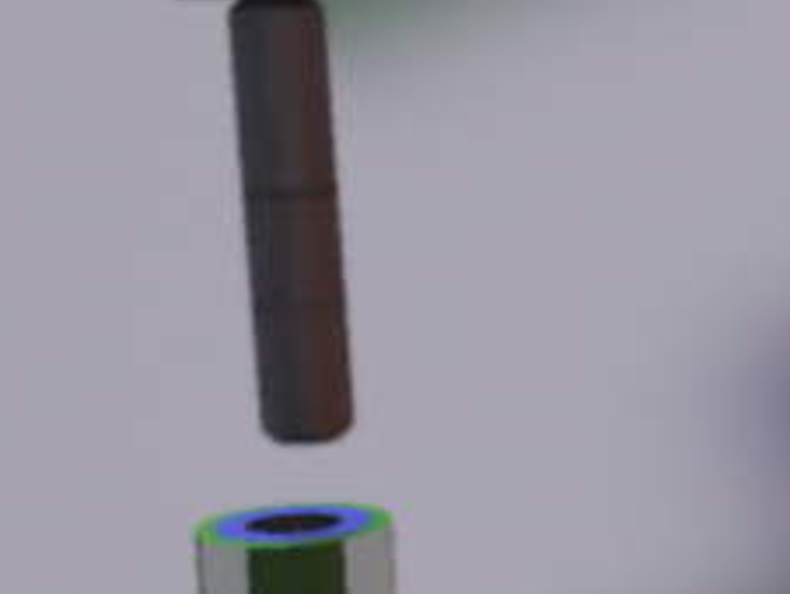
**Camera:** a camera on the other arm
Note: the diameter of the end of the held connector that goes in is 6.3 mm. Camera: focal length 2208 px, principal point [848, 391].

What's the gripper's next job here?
Shift the held connector 1.3 mm left and 2.2 mm away from the camera. Then guide it straight in.

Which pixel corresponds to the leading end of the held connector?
[309, 440]

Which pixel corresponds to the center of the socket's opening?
[294, 523]

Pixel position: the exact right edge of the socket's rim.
[343, 520]

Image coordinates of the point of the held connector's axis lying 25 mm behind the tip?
[280, 71]

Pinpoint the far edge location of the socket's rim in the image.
[293, 513]

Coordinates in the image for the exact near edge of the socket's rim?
[294, 534]

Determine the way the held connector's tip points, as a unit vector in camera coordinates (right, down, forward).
[0.03, 0.99, 0.17]

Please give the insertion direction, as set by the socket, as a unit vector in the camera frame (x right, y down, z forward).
[0.01, 0.99, 0.17]

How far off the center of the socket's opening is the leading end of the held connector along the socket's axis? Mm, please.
6.3 mm

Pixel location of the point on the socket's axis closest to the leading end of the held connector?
[289, 435]

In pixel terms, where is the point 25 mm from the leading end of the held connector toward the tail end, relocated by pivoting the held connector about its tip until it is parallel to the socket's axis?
[288, 70]

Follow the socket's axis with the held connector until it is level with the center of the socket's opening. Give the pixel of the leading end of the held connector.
[314, 529]

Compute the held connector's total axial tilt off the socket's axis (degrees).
1°
